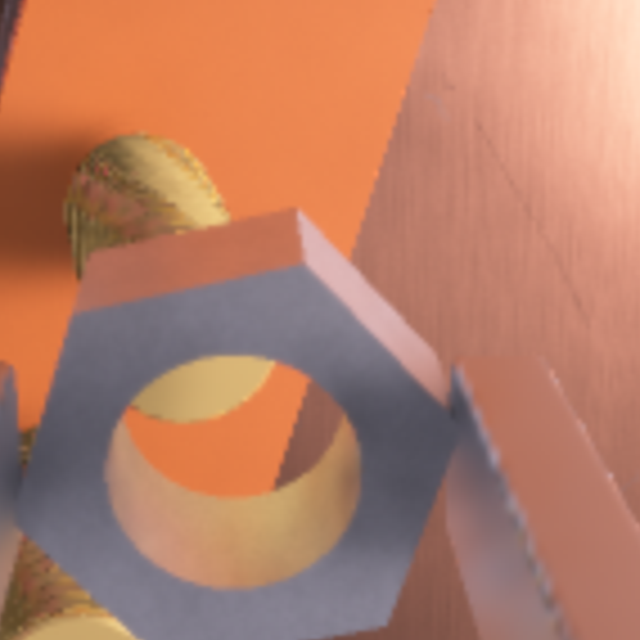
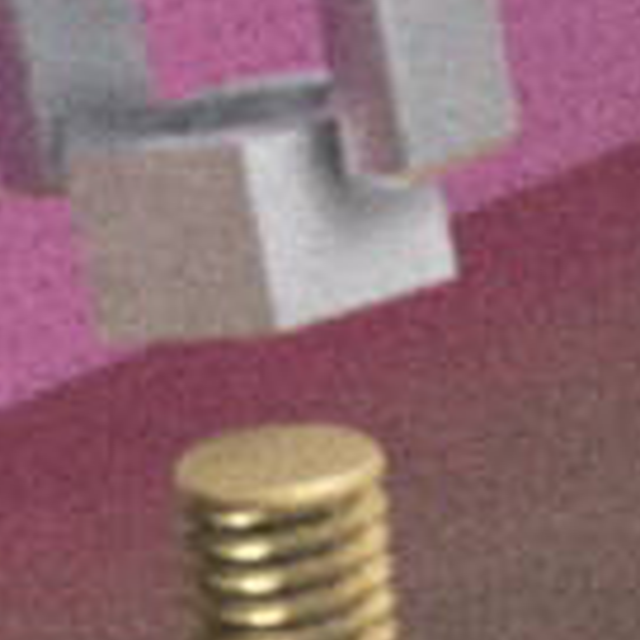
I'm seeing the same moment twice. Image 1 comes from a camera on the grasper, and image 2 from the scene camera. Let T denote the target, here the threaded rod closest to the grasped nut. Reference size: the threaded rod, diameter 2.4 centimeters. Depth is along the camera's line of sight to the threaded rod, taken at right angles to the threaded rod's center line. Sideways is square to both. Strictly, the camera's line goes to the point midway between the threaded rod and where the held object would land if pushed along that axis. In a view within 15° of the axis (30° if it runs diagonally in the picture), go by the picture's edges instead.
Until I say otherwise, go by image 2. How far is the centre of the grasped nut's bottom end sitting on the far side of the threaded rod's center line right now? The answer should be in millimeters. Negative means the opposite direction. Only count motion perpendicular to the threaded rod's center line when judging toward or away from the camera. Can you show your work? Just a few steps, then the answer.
Image 2: leading end at (277, 291), threaded rod at (276, 457)
Image 1: leading end at (232, 395), threaded rod at (188, 336)
Let g be the gap along the axis, d the offset away from image 2's camera, and s the offset to the right in image 2
s ≈ 1.7 mm
In image 2 it looks 17.9 mm out along the axis: 0.94 g + 0.33 d = 17.9
In image 1 it looks 7.7 mm out along the axis: 0.35 g - 0.85 d - 0.38 s = 7.7
Solving: g = 19.6 mm, d = -1.7 mm
=> -1.7
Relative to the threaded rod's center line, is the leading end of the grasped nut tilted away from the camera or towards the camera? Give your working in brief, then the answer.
If it were straight, the grasped nut would be seen about 73° from end-on
It's seen about 79° from end-on
Its tail end leans 79 - 73 = 6° away from the camera, so its leading end points towards the camera
=> towards
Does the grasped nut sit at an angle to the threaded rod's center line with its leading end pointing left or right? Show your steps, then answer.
Leading end at (277, 291)
20 mm back along its center line: (242, 113)
If it were straight, that would be at (263, 113)
The difference has a component of 20.5 px left
At about 9.32 px/mm, that's 20.5 / 9.32 = 2.2 mm
Its tail end leans asin(2.2 / 20) = 6° that way, so its leading end points right
=> right
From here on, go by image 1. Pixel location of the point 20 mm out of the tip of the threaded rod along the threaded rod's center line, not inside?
(211, 397)
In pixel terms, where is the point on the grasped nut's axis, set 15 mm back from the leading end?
(233, 452)
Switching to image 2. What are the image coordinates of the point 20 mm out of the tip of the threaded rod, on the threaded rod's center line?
(261, 284)
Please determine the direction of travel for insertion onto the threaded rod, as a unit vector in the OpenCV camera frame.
[0.06, 0.96, 0.27]
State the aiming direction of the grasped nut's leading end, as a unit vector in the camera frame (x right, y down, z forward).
[0.18, 0.97, 0.19]
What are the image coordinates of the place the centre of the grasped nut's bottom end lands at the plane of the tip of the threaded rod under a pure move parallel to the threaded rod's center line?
(292, 461)
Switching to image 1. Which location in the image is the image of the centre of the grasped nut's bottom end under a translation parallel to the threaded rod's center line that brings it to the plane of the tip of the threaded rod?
(208, 336)
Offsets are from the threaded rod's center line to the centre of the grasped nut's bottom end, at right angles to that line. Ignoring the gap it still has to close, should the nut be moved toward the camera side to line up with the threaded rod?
Yes
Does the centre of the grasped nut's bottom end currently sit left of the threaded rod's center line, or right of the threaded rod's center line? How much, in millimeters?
2.2 mm right
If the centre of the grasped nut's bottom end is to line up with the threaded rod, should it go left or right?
left
